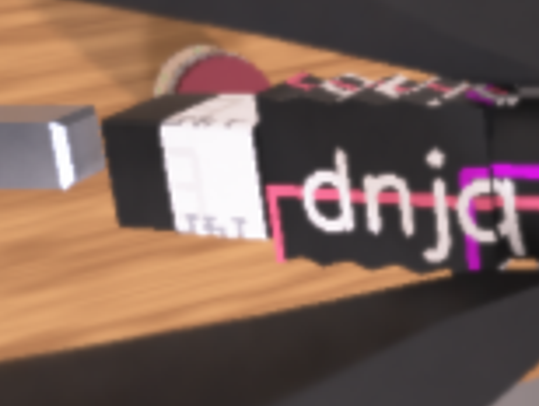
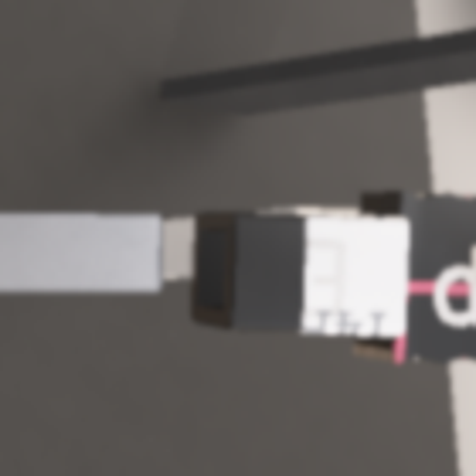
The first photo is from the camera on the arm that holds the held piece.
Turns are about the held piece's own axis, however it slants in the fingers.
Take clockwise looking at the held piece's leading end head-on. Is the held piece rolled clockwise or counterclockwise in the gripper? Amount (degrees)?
clockwise, 18 degrees
